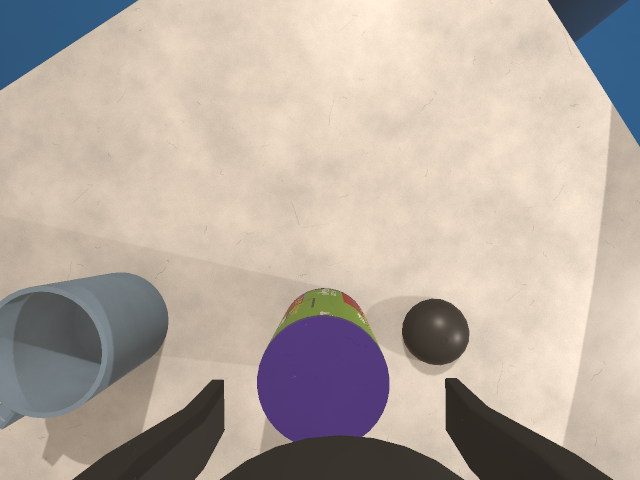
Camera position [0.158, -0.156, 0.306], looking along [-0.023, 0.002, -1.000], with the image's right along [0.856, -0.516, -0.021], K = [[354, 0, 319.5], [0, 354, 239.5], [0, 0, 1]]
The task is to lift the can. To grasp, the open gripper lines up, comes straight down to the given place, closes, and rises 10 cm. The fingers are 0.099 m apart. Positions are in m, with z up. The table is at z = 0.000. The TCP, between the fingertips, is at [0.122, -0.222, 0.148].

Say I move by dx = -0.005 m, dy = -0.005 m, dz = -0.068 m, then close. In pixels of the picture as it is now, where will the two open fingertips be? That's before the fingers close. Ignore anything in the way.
[252, 365] and [406, 364]

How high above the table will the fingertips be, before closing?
0.080 m

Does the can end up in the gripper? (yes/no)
yes

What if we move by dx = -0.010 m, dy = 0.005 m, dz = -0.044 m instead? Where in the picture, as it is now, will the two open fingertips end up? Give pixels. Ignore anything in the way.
[227, 370] and [400, 369]

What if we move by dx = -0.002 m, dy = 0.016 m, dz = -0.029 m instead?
[221, 355] and [408, 354]

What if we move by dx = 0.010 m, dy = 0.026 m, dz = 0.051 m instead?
[160, 393] and [486, 392]
